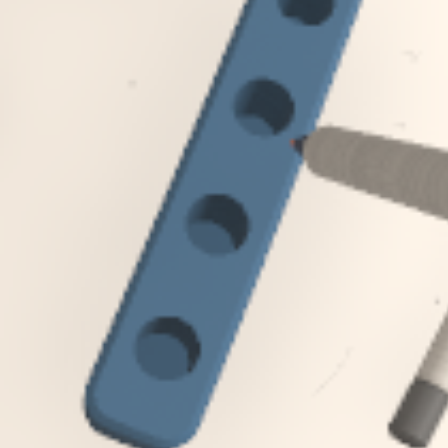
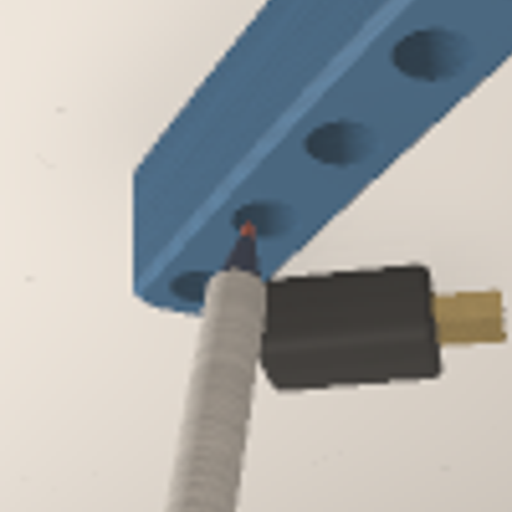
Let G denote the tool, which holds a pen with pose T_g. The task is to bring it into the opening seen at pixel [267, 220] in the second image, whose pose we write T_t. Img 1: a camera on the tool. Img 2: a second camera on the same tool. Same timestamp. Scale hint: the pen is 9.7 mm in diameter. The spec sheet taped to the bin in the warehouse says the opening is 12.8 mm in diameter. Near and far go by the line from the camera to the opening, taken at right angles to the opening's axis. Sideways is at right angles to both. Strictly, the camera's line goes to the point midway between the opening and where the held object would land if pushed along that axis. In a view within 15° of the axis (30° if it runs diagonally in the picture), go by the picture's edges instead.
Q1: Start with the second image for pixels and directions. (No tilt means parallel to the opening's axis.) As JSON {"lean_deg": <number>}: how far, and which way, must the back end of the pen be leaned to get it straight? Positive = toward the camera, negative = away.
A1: {"lean_deg": -23}

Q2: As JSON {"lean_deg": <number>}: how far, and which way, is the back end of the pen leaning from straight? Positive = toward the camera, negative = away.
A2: {"lean_deg": 23}

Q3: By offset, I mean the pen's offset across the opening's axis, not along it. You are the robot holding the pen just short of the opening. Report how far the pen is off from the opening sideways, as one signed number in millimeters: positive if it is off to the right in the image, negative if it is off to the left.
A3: -3.2 mm

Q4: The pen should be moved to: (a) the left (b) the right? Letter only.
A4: b

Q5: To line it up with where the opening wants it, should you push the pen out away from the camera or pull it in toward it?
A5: Push out

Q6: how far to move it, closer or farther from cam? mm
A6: farther, 10.2 mm

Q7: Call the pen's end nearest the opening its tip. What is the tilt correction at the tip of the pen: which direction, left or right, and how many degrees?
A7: Left, 6°
